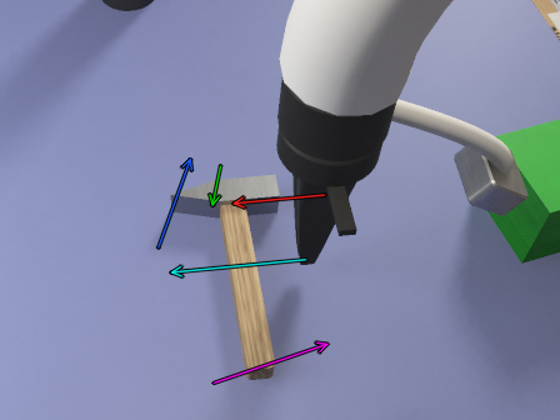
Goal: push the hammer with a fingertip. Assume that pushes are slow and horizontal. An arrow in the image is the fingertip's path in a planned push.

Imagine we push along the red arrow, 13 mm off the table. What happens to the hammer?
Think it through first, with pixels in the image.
The push goes from (324, 195) to (234, 203).
In the image, it goes mostly left.
The center of mass is at (235, 206).
The push's line passes through the center of mass.
Pushing left, through the center of mass, slides it with almost no turn.
Answer: It slides along with almost no turn.
